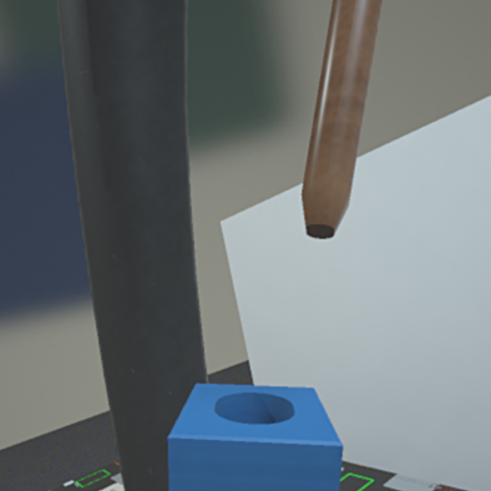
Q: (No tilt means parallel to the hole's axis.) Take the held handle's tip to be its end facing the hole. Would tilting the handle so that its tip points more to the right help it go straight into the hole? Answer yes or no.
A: yes
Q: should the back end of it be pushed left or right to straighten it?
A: left
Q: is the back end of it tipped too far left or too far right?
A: right
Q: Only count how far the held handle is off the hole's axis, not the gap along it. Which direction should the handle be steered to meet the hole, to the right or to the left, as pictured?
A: It should be steered to the left.
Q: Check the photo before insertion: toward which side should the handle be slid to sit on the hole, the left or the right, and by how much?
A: The left, 7.8 mm
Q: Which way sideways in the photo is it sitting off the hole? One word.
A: right
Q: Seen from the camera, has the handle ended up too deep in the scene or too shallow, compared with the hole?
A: Too shallow
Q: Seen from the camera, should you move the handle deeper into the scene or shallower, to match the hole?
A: Deeper
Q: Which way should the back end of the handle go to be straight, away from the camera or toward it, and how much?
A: Toward the camera, 15 degrees.
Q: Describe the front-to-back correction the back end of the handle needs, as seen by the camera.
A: Leaning toward the camera
